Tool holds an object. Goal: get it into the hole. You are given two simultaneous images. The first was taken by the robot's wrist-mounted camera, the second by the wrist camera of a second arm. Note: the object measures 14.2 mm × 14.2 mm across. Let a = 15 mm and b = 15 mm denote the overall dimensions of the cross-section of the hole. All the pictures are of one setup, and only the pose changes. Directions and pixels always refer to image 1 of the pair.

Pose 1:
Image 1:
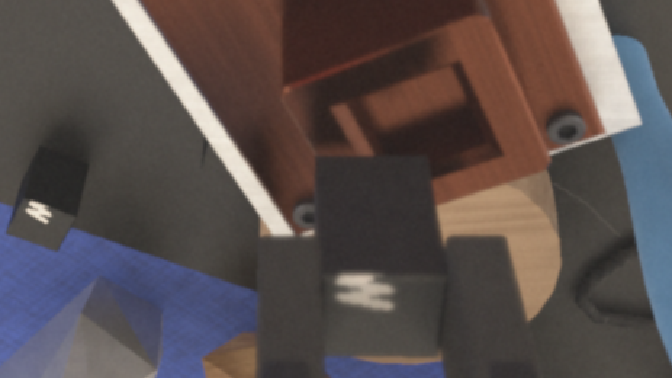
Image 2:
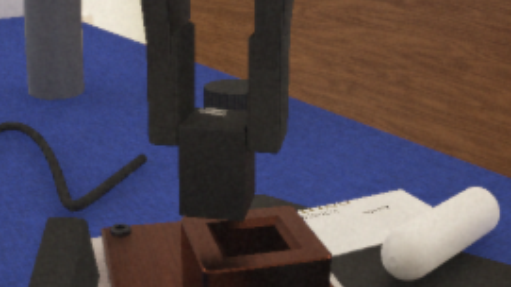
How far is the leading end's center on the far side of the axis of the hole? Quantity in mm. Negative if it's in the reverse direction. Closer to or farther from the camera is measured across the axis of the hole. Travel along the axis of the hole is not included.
+2
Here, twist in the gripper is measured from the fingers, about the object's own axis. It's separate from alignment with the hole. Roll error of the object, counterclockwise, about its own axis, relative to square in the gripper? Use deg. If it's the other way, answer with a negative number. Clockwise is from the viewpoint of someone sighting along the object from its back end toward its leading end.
0.0
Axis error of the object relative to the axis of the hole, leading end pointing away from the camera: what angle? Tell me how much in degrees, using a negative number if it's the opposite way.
0.0
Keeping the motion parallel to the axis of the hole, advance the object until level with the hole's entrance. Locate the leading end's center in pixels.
[363, 152]

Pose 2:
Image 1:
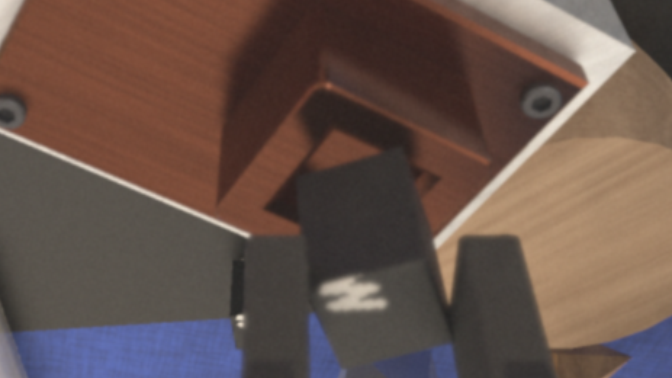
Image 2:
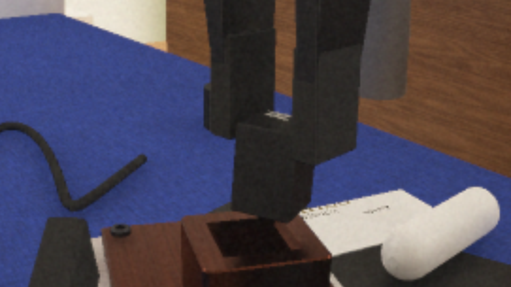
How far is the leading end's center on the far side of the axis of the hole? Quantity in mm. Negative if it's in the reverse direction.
-5
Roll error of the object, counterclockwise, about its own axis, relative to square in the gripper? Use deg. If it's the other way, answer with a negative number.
+18.7
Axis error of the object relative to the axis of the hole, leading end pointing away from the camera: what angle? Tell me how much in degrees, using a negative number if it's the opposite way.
+3.0
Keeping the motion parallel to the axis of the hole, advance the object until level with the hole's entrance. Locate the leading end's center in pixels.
[360, 168]

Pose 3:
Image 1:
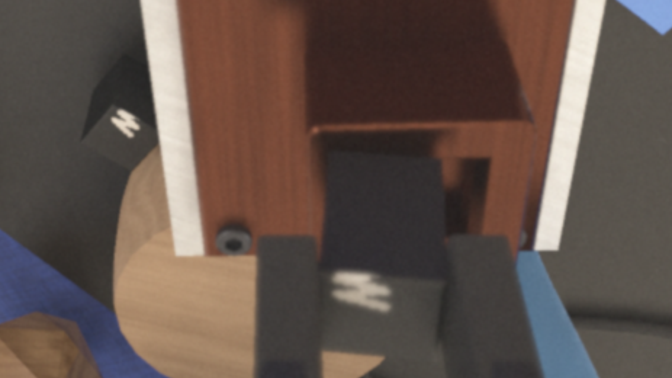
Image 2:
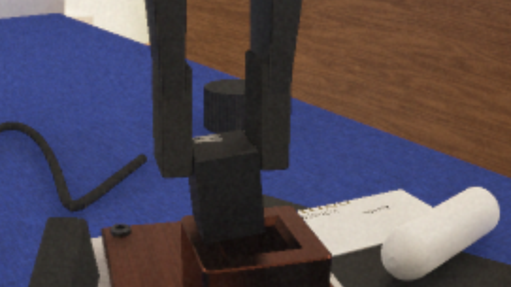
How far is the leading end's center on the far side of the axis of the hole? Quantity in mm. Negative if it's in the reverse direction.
-5
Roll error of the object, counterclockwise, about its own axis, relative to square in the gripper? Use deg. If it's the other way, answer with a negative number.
+0.1
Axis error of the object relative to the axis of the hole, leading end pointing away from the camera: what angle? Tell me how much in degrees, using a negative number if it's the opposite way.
-0.2
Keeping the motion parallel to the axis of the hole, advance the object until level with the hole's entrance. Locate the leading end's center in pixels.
[382, 186]

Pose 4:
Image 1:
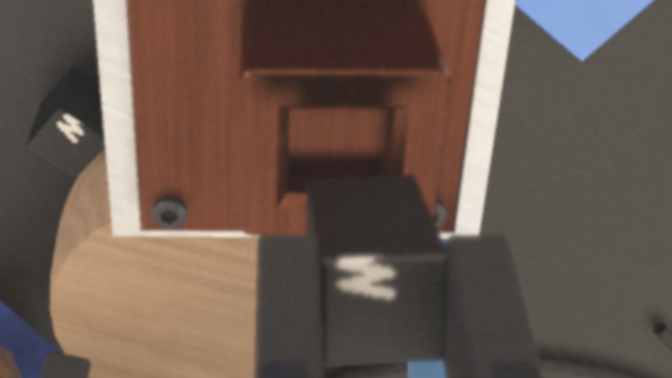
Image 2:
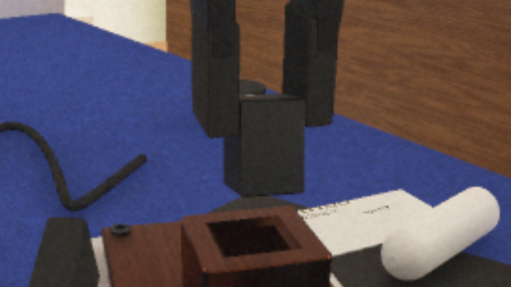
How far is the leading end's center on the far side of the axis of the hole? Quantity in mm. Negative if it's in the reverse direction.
+2
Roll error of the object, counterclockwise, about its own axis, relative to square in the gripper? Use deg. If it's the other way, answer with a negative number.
+0.5
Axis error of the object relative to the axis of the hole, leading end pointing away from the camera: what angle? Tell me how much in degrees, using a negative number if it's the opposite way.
+9.8
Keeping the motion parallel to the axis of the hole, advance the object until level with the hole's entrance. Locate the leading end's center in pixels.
[350, 169]

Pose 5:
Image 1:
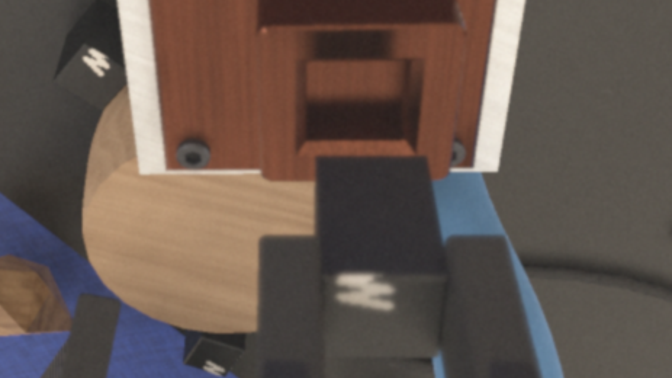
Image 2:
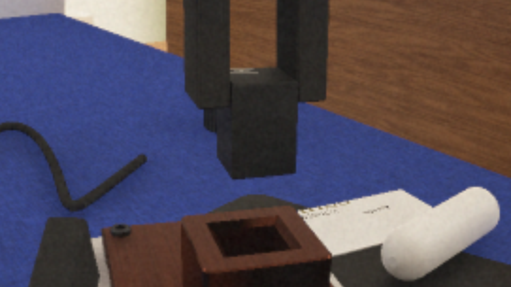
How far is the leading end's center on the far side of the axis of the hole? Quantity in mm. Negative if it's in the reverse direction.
0
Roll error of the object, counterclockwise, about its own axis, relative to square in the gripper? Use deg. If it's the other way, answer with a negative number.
0.0
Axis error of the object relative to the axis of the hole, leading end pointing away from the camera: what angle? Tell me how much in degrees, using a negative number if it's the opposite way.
+0.1
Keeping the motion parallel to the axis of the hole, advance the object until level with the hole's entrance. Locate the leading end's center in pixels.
[358, 111]
